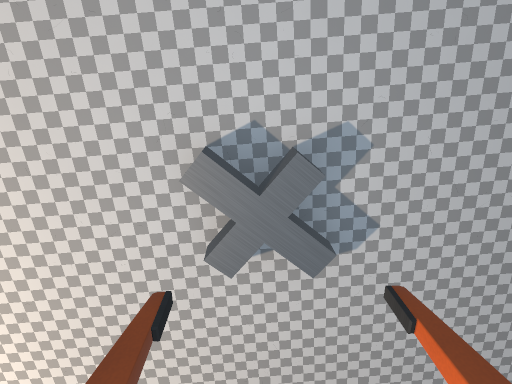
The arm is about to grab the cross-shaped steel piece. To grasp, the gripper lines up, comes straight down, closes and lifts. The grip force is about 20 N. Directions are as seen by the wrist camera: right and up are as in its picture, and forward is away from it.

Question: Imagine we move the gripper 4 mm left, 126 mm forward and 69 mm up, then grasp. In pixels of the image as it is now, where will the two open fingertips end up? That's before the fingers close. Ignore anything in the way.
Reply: [213, 150] and [307, 148]

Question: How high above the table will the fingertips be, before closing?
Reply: 14 mm

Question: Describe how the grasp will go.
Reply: A finger hits the cross-shaped steel piece on the way in.

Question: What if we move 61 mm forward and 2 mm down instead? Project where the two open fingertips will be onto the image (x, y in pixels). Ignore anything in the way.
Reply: [204, 259] and [336, 256]

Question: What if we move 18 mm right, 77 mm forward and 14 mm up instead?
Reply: [238, 227] and [358, 225]

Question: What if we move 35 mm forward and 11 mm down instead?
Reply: [193, 293] and [351, 289]

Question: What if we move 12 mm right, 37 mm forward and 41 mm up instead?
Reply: [221, 181] and [376, 178]

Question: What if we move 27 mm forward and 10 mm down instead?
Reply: [190, 296] and [357, 292]

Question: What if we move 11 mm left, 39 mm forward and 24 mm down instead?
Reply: [172, 318] and [325, 313]

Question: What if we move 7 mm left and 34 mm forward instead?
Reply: [177, 269] and [335, 266]

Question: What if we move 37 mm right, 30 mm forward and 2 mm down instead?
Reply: [274, 276] and [436, 272]
